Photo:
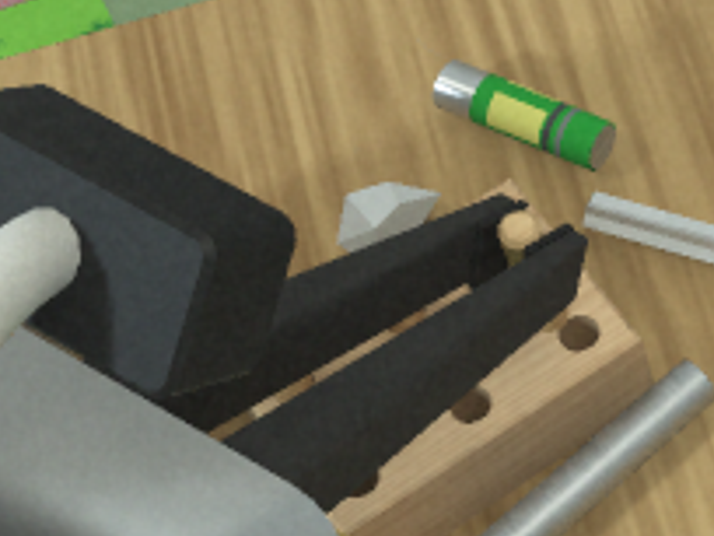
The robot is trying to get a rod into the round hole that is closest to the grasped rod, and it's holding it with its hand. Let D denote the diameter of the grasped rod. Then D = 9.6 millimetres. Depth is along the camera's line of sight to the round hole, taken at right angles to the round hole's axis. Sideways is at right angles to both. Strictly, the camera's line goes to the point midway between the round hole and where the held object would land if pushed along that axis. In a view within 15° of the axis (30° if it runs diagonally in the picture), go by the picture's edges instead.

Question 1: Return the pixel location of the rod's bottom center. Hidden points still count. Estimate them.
[549, 316]
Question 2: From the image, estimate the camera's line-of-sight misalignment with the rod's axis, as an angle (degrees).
26.4°
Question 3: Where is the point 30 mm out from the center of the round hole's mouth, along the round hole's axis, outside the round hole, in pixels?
[560, 271]
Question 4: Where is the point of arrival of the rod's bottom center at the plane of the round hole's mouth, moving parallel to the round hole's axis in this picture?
[565, 366]
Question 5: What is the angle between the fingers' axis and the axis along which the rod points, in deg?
54.6°
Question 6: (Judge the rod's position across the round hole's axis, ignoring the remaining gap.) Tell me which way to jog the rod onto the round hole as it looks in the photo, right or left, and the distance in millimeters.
Right, 5.5 millimeters
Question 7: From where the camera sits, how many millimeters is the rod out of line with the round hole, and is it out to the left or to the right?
5.5 mm, to the left
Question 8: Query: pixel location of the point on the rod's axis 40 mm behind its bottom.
[523, 241]
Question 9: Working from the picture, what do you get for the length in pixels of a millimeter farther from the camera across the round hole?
3.5
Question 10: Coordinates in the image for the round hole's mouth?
[579, 333]
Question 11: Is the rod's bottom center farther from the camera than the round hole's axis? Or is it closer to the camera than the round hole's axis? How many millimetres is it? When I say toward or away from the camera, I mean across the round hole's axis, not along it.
closer, 7.9 mm
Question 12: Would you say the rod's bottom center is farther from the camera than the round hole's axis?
no
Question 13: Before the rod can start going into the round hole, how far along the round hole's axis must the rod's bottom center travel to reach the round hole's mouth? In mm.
24.7 mm
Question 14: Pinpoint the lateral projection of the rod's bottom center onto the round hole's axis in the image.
[563, 282]
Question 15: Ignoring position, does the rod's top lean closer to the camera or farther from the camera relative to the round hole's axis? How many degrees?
closer, 5.0°
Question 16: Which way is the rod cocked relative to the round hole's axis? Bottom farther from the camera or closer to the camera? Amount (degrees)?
farther, 5.0°
